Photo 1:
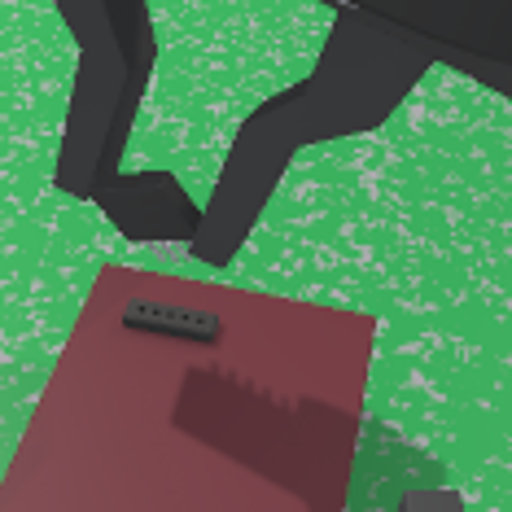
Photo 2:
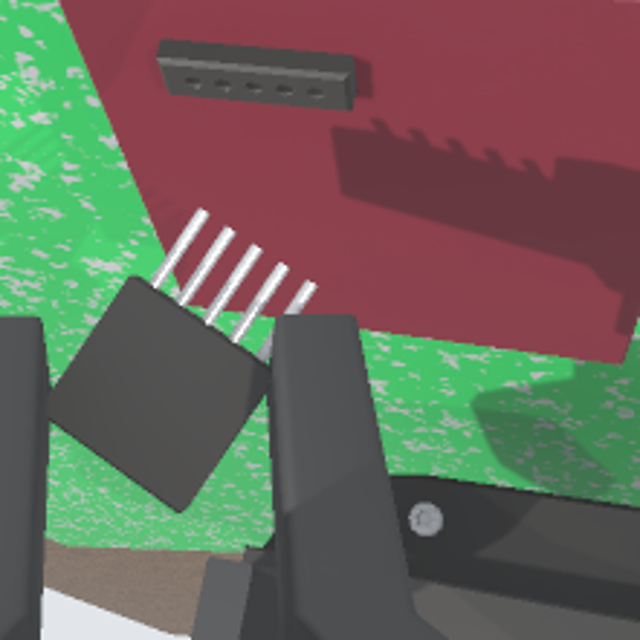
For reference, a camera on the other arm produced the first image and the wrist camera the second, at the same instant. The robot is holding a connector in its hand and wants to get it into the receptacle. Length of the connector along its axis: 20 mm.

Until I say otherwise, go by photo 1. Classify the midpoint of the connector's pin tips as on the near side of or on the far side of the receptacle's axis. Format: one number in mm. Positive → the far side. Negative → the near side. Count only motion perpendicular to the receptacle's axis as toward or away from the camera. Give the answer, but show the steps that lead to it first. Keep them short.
Photo 1: tip at (189, 259), receptacle at (170, 314)
Photo 2: tip at (257, 247), receptacle at (253, 87)
Let g be the gap along the axis, d the offset away from photo 1's camera, and s the offset to the right in photo 1
s ≈ 2.5 mm
In photo 1 it looks 9.0 mm out along the axis: 0.74 g + 0.67 d - 0.01 s = 9.0
In photo 2 it looks 12.1 mm out along the axis: 0.87 g - 0.45 d - 0.21 s = 12.1
Solving: g = 13.7 mm, d = -1.6 mm
So: -1.6

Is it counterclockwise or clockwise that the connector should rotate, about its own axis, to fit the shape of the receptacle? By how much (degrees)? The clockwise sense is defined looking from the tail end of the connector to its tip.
9° counterclockwise

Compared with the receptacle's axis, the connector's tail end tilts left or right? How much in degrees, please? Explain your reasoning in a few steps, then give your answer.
Tip at (189, 259)
20 mm back along its center line: (128, 182)
If it were straight, that would be at (195, 156)
The difference has a component of 66.0 px left
At about 6.76 px/mm, that's 66.0 / 6.76 = 9.8 mm
Its tail end leans asin(9.8 / 20) = 29° that way, so its tip points right
So: 29° left

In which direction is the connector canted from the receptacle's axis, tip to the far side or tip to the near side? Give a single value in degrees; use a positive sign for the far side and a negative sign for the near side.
12
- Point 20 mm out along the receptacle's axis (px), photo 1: (175, 221)
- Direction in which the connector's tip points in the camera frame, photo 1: [0.47, 0.46, 0.76]
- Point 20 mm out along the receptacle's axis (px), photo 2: (204, 311)
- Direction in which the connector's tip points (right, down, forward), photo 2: [0.56, -0.83, -0.03]
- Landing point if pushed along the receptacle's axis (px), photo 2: (288, 97)
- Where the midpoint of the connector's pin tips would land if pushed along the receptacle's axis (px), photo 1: (185, 321)

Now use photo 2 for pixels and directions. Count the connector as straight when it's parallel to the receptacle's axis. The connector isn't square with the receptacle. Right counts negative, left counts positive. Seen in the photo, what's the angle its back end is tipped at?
22°

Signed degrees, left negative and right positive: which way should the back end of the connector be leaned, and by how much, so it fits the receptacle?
+22°
